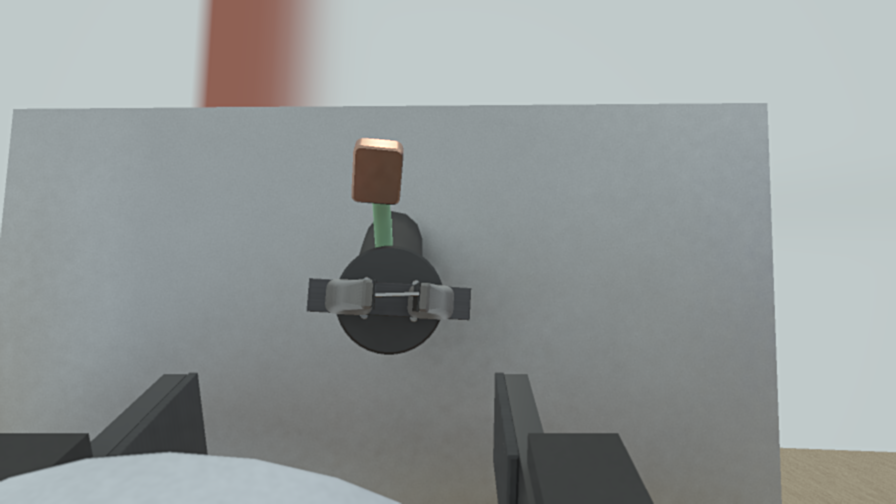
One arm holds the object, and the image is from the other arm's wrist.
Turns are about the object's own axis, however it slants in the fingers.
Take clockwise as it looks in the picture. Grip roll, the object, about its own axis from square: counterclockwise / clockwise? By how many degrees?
Counterclockwise, 5 deg
